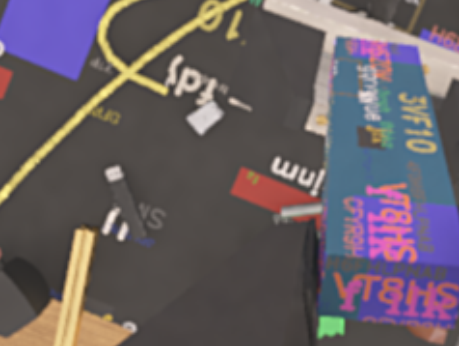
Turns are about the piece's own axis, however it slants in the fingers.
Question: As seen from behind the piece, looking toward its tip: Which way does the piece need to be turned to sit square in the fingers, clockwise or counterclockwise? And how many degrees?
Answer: Counterclockwise, 13.1 degrees
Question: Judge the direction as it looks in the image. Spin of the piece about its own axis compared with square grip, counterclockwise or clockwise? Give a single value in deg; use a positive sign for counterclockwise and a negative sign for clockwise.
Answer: -13.1
